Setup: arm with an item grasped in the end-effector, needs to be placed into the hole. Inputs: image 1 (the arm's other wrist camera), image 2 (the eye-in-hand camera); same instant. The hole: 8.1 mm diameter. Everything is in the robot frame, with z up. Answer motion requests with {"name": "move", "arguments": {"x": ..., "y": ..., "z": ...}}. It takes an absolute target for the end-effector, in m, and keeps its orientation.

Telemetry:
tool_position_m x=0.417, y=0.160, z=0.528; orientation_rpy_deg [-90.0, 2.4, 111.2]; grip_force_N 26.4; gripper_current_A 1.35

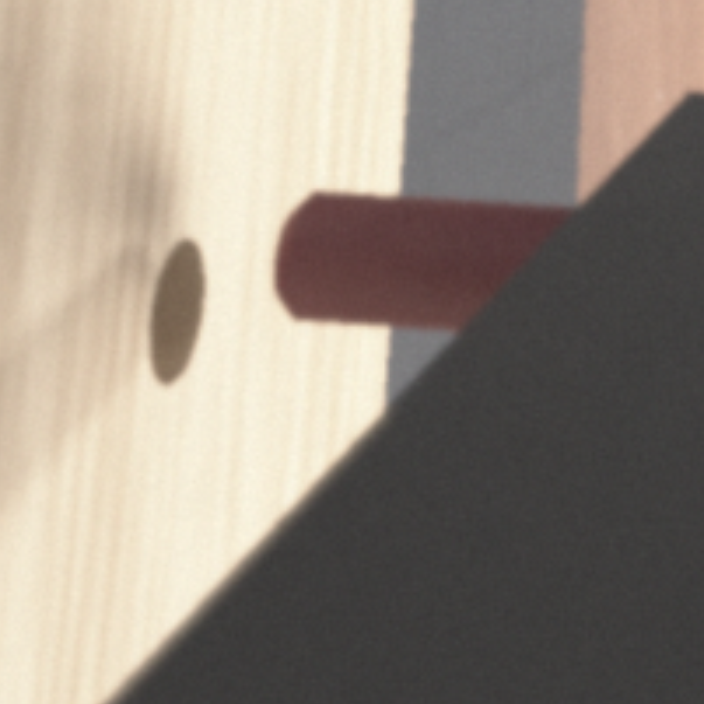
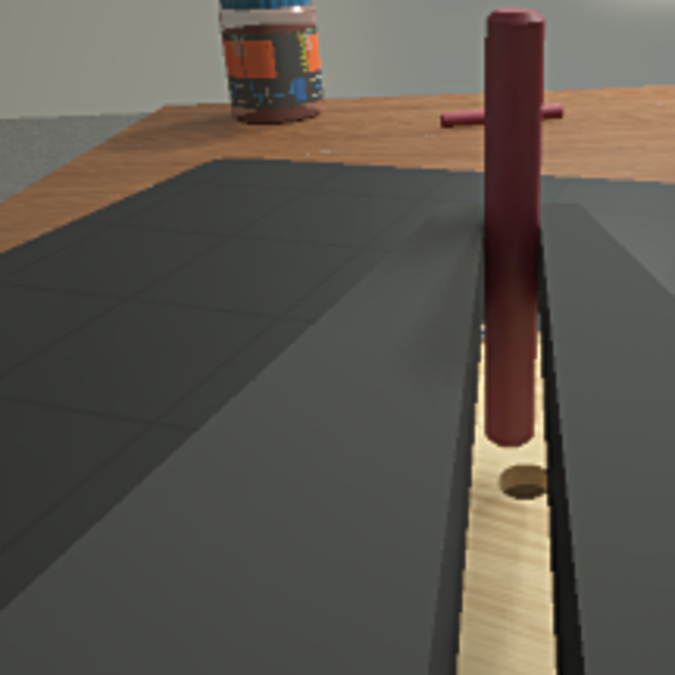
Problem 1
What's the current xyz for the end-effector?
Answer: x=0.417, y=0.160, z=0.528
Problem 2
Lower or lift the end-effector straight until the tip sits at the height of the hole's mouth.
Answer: {"name": "move", "arguments": {"x": 0.417, "y": 0.160, "z": 0.523}}
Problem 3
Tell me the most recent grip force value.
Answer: 26.4 N
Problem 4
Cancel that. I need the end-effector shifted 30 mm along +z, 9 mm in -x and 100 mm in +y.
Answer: {"name": "move", "arguments": {"x": 0.408, "y": 0.260, "z": 0.558}}
